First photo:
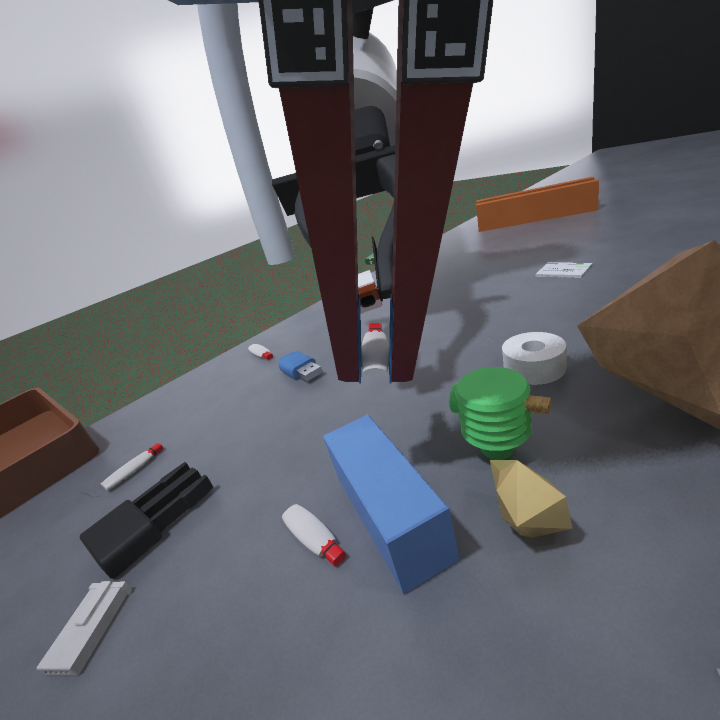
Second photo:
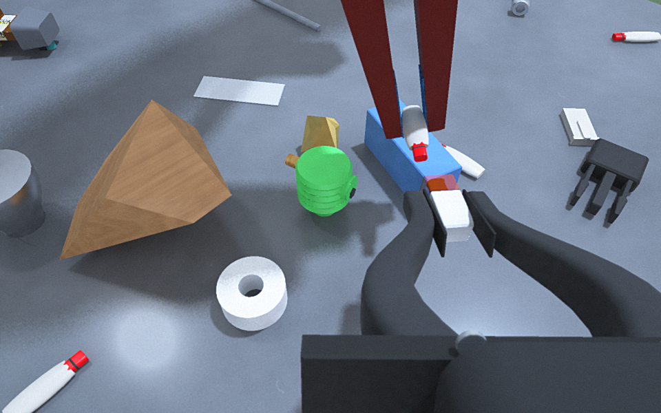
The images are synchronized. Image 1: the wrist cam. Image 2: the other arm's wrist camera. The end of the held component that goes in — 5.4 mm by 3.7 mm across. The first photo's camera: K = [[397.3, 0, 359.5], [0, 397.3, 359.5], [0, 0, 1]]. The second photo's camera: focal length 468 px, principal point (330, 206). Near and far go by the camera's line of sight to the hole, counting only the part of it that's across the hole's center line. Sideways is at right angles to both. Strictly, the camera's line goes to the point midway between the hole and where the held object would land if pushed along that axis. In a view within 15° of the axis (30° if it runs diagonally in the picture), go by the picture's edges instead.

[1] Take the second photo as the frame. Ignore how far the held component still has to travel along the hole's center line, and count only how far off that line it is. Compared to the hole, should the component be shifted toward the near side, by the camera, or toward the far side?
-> Toward the near side, 3.4 mm.
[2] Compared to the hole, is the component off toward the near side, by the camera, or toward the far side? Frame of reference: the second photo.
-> Toward the far side, 3.4 mm.
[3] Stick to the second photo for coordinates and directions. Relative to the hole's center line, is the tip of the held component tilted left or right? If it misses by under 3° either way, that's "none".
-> left
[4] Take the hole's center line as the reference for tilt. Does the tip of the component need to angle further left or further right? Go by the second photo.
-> Further right
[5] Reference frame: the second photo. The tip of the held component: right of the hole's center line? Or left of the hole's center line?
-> left
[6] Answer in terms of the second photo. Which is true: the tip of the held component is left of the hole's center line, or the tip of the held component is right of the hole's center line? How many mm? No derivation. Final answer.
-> left, 1.6 mm
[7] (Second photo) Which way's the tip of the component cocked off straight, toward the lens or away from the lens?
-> Toward
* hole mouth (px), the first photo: (367, 301)
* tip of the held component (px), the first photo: (375, 326)
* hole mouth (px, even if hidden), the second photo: (435, 183)
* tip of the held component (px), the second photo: (420, 158)
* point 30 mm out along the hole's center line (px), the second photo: (413, 130)
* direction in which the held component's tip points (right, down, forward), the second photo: [0.01, 0.75, -0.66]
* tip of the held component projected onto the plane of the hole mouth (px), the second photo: (433, 190)
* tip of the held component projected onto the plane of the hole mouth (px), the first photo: (369, 309)
